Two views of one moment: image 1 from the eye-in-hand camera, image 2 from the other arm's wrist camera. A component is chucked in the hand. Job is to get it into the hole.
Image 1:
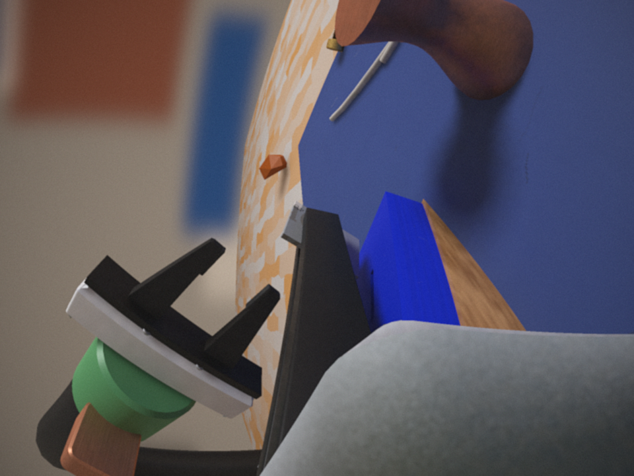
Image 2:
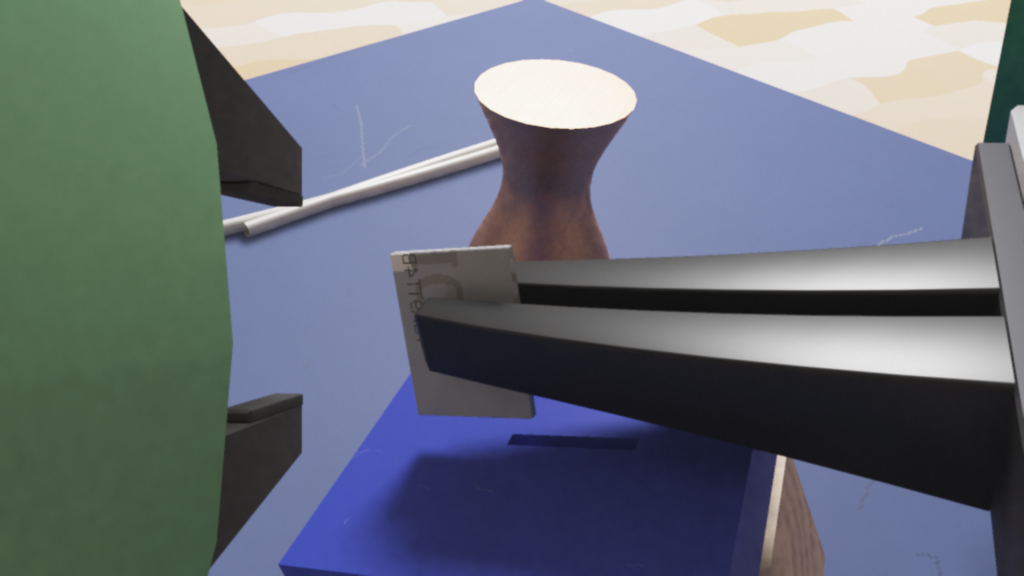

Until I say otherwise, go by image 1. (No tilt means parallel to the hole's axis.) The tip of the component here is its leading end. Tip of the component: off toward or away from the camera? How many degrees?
Away, 12°

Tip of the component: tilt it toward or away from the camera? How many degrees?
Toward, 12°

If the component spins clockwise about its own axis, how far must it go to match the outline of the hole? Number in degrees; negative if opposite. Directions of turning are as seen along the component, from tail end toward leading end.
0

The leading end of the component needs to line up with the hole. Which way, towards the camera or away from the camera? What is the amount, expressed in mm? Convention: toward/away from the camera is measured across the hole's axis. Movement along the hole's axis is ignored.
14 mm towards
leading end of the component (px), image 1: (357, 258)
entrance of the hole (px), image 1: (372, 293)
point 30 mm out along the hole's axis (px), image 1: (290, 270)
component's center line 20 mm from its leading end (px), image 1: (315, 233)
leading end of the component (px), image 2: (475, 415)
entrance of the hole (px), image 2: (571, 441)
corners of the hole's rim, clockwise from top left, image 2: (512, 433), (639, 438), (635, 450), (506, 444)
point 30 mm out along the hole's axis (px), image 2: (529, 305)
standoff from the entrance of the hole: 6 mm
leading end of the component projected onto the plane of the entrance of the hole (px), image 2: (484, 438)
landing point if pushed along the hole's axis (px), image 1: (371, 262)

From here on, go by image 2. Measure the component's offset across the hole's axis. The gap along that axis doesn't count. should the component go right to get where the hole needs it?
yes

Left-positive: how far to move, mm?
-15 mm
